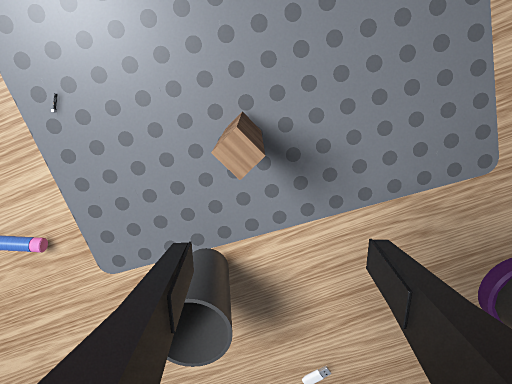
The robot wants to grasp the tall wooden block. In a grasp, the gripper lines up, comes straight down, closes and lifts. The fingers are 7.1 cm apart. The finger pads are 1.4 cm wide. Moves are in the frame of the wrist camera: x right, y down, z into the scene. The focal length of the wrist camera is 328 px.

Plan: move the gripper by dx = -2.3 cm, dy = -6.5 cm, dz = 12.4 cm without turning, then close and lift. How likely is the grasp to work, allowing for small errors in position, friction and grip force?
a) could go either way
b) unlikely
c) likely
c
